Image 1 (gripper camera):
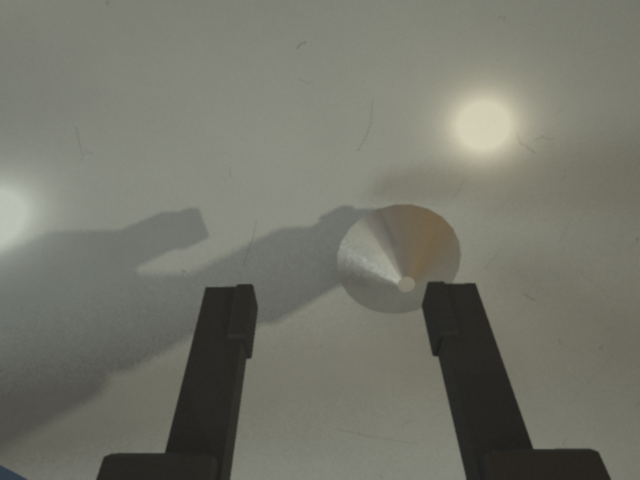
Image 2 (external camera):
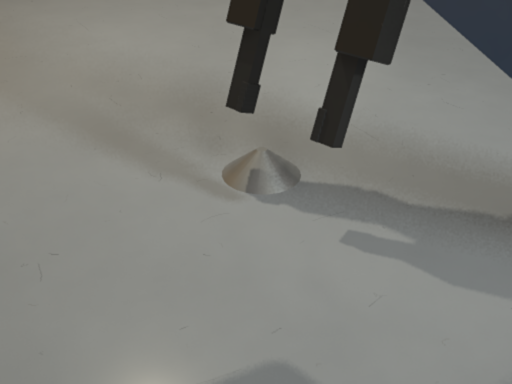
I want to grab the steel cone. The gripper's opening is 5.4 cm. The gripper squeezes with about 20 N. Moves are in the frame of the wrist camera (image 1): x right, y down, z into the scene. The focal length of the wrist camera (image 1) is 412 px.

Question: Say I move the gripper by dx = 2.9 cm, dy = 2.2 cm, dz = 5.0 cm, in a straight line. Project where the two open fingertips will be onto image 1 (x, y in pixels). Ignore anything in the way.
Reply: [339, 330] and [461, 329]

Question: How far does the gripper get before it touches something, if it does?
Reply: All the way
